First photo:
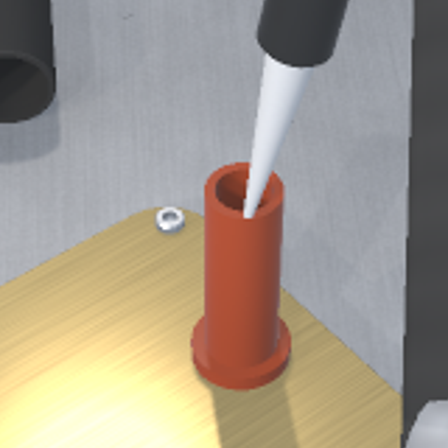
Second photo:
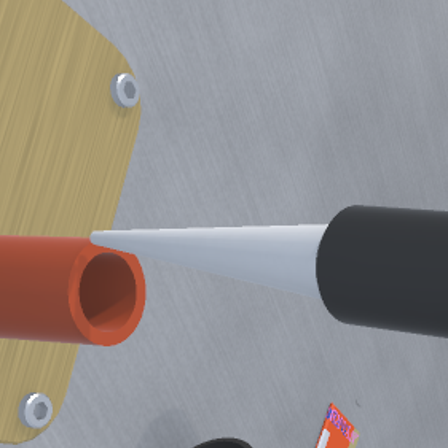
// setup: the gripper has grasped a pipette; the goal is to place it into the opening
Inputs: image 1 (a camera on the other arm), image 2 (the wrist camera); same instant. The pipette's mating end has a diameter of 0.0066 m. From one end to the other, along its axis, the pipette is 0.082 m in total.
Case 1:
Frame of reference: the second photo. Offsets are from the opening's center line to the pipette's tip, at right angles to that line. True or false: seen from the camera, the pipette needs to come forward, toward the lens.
False
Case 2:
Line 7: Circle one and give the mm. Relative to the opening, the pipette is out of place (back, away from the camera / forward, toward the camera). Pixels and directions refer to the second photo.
Forward, toward the camera, 3.7 mm
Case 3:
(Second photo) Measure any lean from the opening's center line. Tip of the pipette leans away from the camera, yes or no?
Yes
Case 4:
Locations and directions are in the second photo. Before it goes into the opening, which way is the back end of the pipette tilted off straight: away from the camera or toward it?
The back end is tilted 8.9° toward the camera.
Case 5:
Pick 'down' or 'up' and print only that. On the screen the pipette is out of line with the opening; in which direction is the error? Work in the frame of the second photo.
up
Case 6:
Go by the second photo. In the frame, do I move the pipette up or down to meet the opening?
down
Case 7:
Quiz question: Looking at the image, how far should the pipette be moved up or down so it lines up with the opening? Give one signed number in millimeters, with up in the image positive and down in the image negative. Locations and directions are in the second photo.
-5.3 mm
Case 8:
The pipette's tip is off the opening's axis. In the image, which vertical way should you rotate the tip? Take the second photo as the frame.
Down
